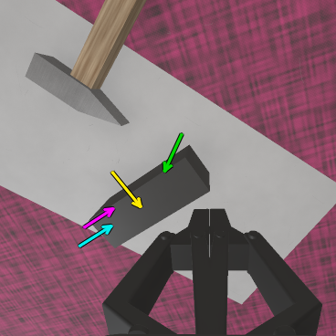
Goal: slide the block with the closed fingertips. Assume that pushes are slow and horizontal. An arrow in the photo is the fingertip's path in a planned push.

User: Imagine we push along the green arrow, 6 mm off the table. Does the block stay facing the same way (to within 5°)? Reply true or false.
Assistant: false
